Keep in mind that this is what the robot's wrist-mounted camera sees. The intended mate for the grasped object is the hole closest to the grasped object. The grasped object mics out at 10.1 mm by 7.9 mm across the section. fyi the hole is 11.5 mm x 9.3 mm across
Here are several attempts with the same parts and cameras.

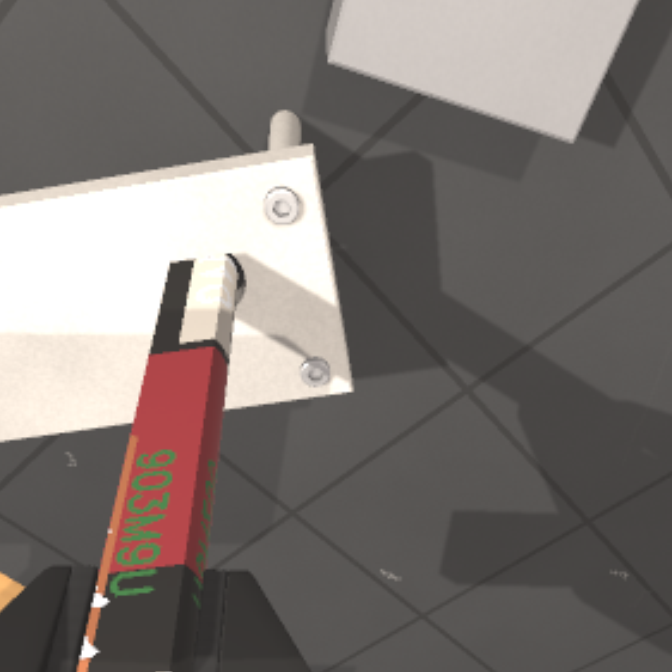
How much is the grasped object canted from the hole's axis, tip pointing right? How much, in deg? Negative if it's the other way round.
0
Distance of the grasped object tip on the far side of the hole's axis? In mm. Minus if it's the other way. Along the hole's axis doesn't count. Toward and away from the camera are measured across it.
-2.2
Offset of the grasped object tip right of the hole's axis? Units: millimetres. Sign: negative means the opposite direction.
-0.7
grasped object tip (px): [203, 277]
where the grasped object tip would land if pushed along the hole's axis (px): [205, 265]

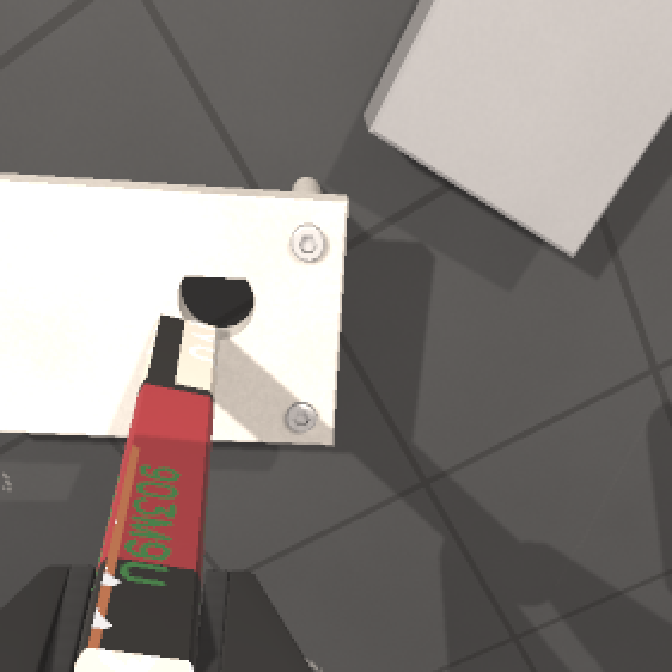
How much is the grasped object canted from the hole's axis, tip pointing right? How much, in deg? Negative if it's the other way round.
-3
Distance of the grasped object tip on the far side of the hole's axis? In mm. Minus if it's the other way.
6.8
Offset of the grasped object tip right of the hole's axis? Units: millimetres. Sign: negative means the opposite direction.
-3.0
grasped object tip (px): [185, 338]
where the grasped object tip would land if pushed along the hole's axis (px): [185, 337]

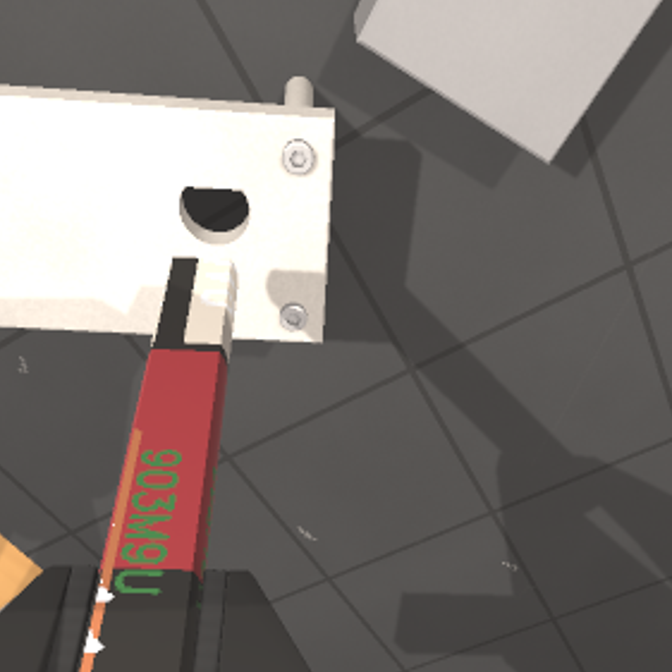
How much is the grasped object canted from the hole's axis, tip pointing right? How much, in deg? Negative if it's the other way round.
0
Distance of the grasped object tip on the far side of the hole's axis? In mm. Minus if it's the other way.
0.0
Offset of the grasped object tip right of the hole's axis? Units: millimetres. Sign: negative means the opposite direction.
0.0
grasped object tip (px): [203, 277]
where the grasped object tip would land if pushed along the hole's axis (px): [214, 210]

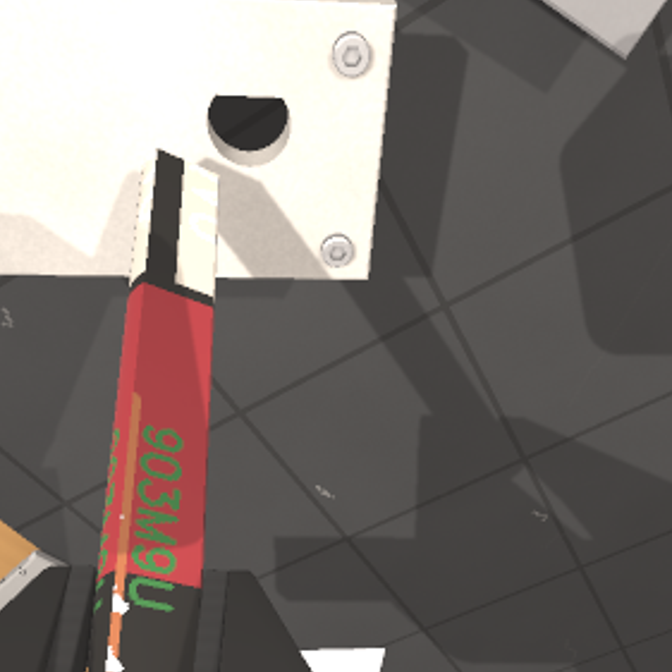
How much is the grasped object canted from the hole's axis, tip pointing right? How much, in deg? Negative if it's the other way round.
3
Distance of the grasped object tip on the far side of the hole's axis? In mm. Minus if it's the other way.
3.3
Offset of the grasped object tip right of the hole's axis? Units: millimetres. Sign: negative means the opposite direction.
-9.3
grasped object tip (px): [180, 179]
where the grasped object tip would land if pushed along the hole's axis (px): [181, 145]

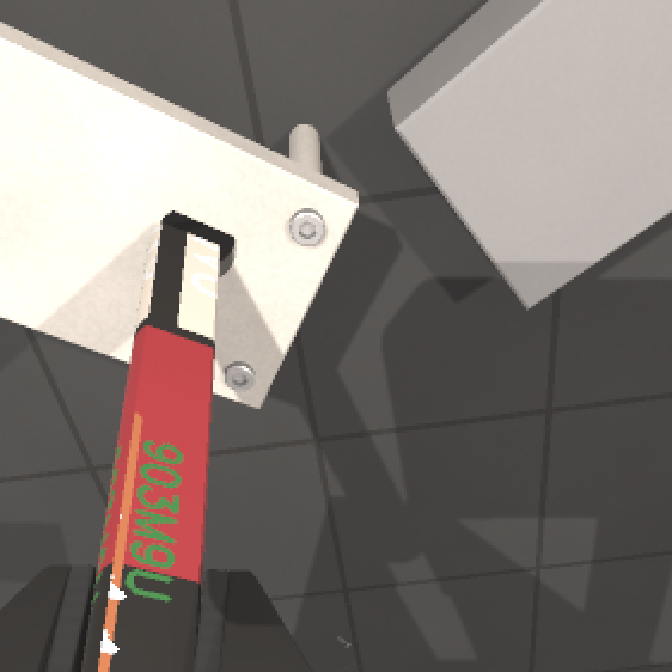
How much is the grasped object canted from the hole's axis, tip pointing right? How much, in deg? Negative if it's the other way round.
-1
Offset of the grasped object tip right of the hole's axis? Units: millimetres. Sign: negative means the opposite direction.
-1.4
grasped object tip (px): [184, 251]
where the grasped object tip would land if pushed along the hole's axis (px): [185, 245]

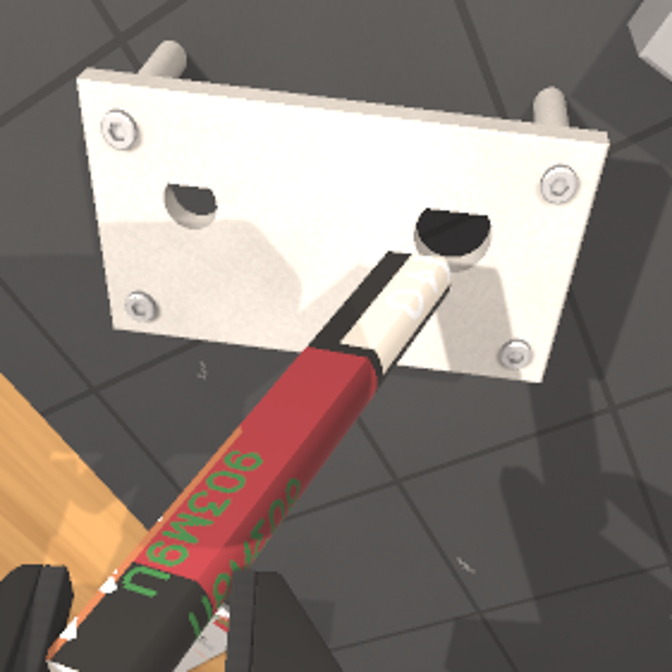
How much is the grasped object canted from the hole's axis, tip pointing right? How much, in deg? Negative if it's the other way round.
19
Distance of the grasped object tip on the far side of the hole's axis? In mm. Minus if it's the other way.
-0.5
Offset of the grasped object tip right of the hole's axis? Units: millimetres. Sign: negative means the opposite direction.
-4.6
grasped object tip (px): [416, 274]
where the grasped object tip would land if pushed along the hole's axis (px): [421, 230]

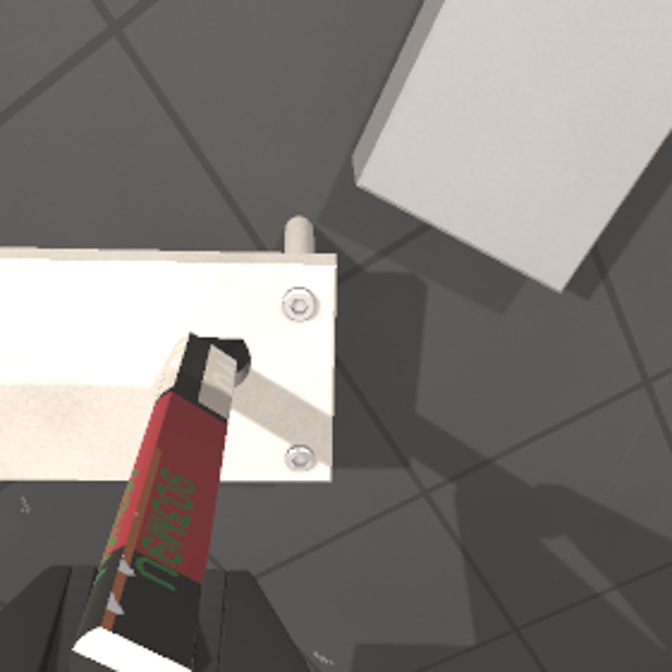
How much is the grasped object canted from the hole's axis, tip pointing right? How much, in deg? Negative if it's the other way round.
1
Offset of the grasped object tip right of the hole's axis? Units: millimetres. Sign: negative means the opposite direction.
-1.4
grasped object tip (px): [204, 361]
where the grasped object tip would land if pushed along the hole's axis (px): [204, 359]

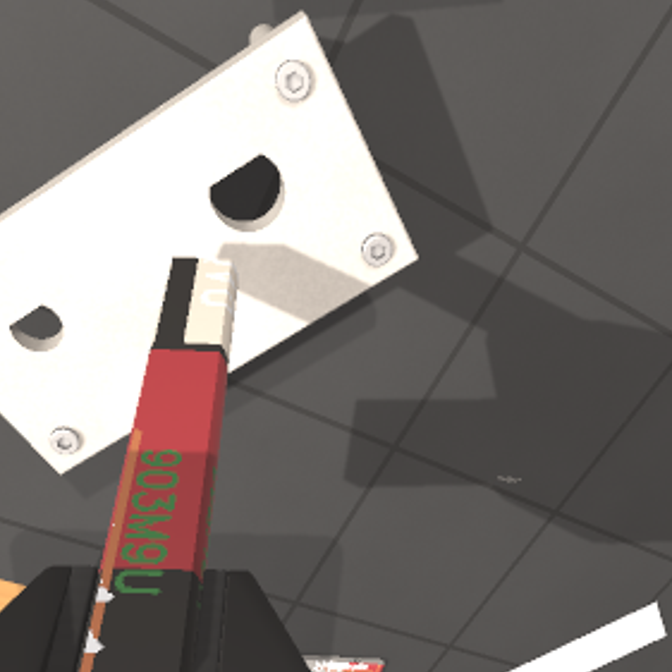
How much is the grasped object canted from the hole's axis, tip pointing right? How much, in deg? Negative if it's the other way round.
11
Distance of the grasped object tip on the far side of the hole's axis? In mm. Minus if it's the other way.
6.1
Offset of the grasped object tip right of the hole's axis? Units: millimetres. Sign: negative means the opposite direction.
-9.8
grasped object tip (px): [203, 277]
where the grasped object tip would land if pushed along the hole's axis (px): [197, 250]
